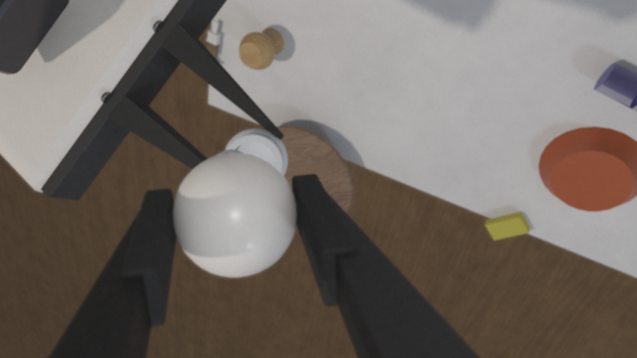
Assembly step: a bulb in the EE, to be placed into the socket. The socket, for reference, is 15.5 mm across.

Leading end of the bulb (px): (230, 170)
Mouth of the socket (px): (252, 164)
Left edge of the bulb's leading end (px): (208, 171)
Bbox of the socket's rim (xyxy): [229, 141, 275, 187]
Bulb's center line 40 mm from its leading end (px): (236, 229)
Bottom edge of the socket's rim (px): (252, 187)
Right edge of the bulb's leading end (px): (253, 169)
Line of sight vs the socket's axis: 6.1 deg
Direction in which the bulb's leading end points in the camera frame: [-0.09, -0.33, 0.94]
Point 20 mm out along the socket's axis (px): (248, 170)
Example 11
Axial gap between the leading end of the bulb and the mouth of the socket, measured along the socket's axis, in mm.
Can't tell exactly from nearly end-on: roughly 11 to 30 mm. A look from the side would help.
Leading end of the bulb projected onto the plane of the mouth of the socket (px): (236, 164)
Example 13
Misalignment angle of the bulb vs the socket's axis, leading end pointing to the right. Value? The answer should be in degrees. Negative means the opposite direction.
-7.5
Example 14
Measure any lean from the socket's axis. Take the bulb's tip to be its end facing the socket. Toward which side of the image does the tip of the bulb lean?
Left
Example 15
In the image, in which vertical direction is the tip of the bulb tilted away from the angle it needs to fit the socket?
Up
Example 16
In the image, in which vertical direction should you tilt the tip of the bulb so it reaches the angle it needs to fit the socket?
Down
